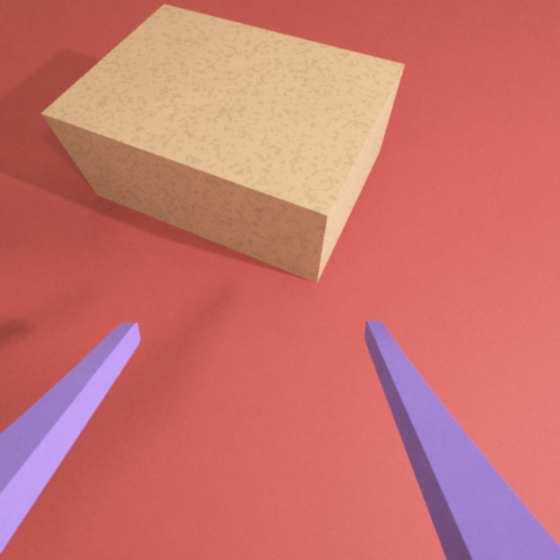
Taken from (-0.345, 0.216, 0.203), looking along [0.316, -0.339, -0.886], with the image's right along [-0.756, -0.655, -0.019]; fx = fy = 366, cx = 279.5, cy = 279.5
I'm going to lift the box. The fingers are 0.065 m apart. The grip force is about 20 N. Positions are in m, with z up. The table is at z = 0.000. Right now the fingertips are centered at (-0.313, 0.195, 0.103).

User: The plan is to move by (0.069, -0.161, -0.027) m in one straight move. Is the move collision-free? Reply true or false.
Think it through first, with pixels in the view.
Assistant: Path of the gripper's tip: (251, 330) to (362, 64)
Height above the table: 0.103 m to 0.076 m
Nothing is in the way.
Answer: true
